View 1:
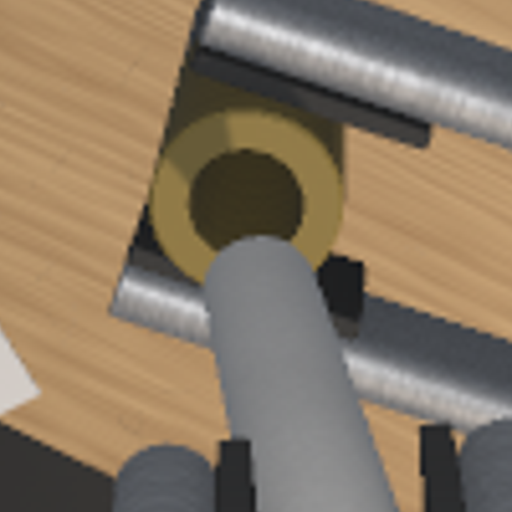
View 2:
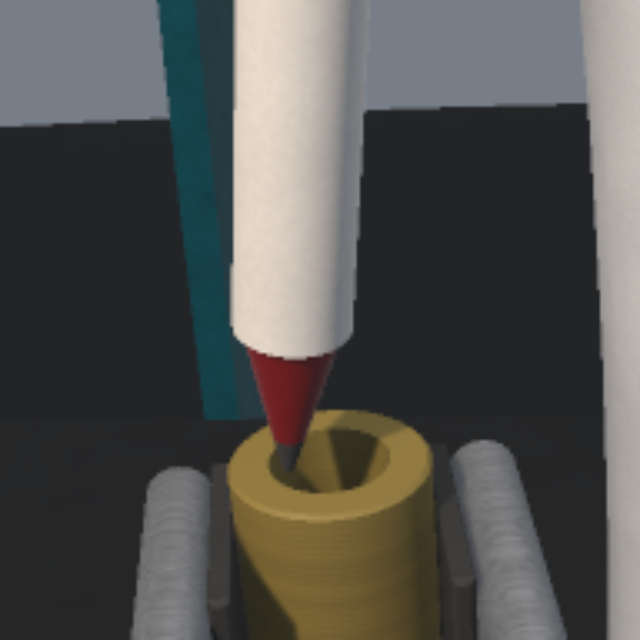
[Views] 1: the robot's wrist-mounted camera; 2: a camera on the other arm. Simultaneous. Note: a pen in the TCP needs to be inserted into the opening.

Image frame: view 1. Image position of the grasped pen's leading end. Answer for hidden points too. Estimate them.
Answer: (247, 245)

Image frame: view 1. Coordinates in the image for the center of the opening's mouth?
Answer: (246, 204)

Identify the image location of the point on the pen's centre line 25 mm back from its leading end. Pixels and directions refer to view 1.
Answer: (269, 327)

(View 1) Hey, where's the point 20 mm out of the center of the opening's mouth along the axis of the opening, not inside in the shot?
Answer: (235, 282)

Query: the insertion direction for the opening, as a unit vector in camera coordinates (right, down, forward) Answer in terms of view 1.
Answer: [-0.01, -0.30, 0.95]

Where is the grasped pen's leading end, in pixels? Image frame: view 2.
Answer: (288, 469)

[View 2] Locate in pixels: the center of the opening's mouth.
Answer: (329, 459)

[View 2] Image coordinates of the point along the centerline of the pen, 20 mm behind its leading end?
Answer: (294, 269)

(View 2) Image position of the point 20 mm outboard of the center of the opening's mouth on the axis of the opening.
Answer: (311, 252)

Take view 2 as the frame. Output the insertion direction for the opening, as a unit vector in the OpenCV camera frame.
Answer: [0.07, 0.89, 0.45]

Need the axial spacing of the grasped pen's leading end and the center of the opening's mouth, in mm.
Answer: 0.2

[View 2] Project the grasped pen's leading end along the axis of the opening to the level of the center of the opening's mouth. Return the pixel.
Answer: (288, 471)

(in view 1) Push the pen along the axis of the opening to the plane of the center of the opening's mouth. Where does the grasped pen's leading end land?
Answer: (247, 244)

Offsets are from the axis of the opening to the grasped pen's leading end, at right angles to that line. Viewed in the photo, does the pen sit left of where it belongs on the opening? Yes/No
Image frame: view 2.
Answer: Yes

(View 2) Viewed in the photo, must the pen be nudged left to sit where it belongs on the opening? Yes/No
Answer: No

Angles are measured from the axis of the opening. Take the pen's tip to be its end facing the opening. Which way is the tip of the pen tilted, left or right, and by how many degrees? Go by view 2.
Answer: Left, 6 degrees

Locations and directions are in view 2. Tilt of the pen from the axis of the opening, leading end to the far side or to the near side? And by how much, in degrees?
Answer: 5° to the far side

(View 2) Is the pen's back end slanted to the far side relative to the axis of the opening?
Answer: no

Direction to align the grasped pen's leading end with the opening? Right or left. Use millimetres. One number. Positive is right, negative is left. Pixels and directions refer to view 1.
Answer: -0.6
